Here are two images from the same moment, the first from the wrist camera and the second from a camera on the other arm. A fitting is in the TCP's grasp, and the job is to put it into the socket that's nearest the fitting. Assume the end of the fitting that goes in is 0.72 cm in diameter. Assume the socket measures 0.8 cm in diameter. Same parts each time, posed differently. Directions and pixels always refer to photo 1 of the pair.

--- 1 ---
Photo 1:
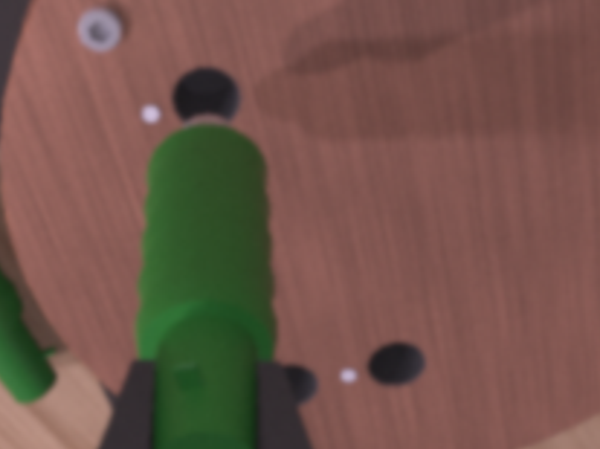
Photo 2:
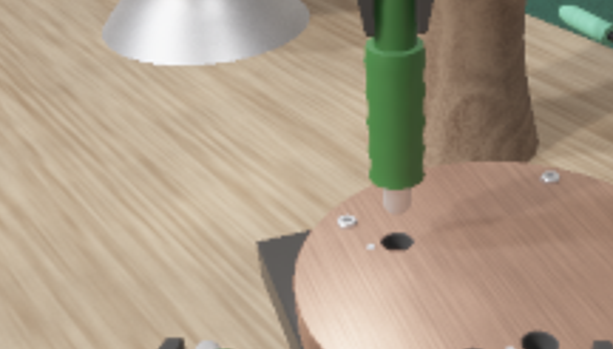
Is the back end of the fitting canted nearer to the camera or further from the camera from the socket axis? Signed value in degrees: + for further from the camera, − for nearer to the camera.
0

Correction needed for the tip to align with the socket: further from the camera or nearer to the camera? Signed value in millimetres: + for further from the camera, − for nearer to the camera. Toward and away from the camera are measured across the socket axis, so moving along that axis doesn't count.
0
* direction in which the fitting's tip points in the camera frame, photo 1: [0.01, -0.67, 0.74]

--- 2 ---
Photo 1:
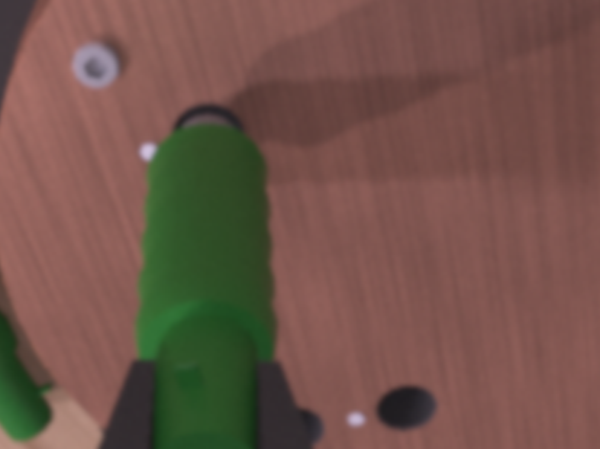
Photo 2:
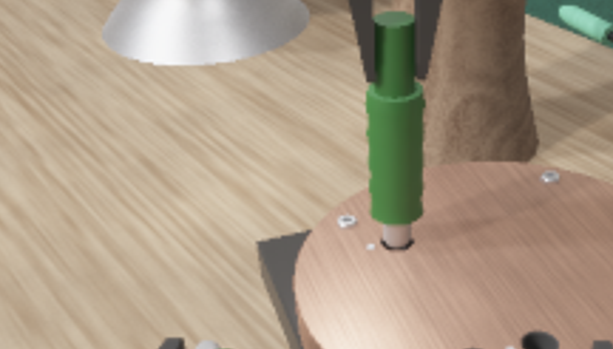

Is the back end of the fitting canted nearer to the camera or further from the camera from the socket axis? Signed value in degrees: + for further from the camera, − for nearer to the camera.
0

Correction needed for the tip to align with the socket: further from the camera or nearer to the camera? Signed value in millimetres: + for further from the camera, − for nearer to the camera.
0
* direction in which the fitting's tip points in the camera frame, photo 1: [0.01, -0.67, 0.74]

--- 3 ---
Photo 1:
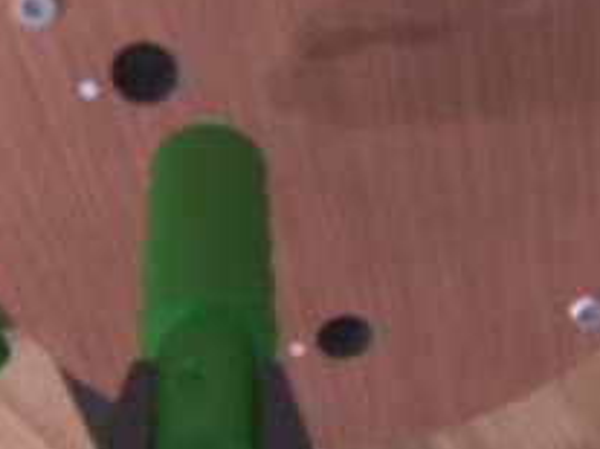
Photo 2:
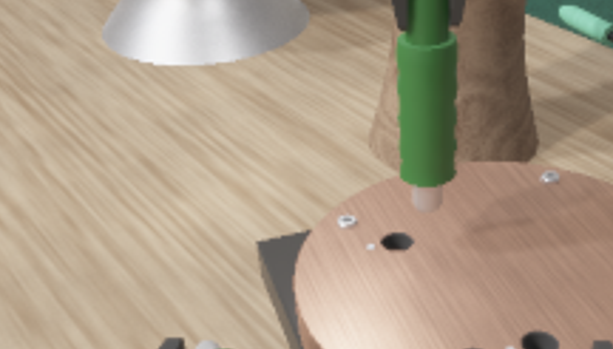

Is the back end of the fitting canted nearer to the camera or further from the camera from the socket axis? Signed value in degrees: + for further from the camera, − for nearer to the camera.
-2

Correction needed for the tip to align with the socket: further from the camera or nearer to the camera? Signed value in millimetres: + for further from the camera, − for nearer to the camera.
-2
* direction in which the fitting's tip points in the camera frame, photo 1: [0.01, -0.67, 0.74]

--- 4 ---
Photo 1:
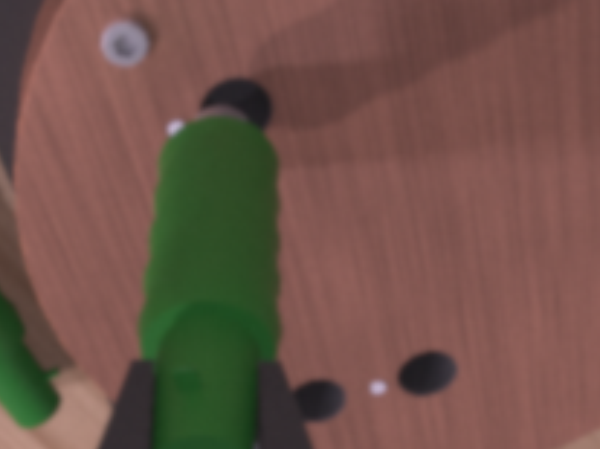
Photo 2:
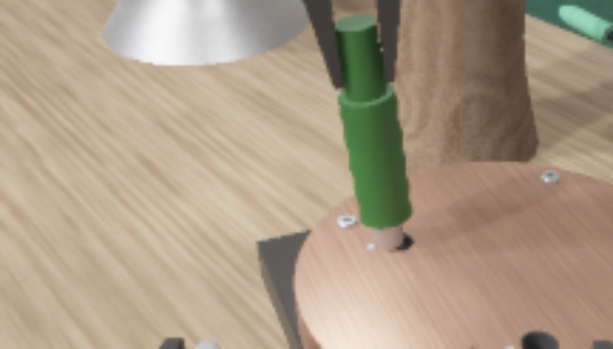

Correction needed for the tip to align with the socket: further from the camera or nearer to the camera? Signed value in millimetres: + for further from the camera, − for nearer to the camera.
-1
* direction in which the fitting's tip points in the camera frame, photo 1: [0.04, -0.69, 0.72]

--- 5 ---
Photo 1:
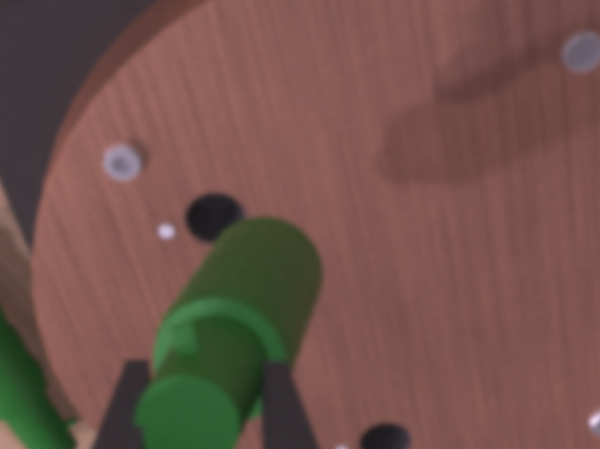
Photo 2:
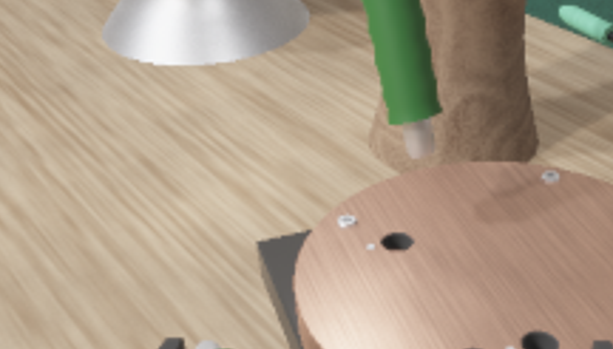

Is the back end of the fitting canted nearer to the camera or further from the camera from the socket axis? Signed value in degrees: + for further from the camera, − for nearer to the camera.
-19

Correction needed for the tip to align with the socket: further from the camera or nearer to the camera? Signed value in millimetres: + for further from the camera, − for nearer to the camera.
+7
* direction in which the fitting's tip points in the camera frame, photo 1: [0.18, -0.38, 0.91]
